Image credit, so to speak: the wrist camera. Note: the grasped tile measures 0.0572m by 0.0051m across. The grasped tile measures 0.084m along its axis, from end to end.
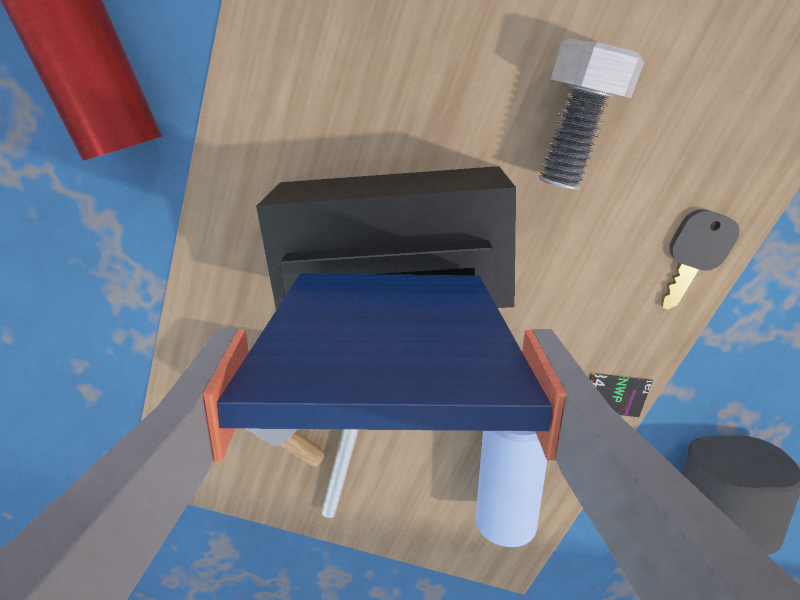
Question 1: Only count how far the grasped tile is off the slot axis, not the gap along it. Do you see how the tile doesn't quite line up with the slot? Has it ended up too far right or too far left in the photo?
It's ended up too far right.
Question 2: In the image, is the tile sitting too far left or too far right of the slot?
Right
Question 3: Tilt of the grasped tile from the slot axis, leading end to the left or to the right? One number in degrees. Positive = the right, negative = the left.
-0.8
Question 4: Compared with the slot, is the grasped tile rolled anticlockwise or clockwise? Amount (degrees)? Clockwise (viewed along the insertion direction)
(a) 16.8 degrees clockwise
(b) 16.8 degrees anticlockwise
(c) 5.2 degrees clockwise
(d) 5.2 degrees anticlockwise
c
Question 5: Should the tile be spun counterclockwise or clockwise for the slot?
Counterclockwise
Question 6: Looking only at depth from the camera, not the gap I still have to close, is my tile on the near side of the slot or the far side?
It's on the near side.
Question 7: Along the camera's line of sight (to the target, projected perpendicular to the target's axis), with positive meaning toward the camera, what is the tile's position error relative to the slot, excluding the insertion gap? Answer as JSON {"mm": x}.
{"mm": 2.5}
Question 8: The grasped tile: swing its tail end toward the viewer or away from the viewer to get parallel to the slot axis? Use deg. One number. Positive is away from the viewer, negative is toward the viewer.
6.6
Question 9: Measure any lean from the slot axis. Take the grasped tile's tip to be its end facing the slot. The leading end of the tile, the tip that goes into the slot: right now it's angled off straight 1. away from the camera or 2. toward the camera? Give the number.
1
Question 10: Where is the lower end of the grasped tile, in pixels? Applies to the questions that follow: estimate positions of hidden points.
(389, 281)
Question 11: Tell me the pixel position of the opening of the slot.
(387, 281)
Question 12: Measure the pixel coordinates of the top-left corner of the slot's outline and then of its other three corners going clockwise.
(300, 278), (474, 267), (475, 283), (302, 294)
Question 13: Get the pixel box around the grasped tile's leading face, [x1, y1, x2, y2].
[300, 273, 479, 290]
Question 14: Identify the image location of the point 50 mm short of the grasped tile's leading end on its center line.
(387, 341)
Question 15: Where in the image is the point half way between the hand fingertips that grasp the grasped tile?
(386, 358)
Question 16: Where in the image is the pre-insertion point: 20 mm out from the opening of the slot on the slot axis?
(384, 306)
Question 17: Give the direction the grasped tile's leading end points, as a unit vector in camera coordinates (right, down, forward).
[-0.01, -0.31, 0.95]
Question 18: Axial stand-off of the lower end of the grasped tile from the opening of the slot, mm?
6.2 mm
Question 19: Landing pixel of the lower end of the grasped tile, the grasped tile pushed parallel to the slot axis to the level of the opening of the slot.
(390, 274)
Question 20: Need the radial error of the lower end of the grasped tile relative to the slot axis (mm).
2.6 mm
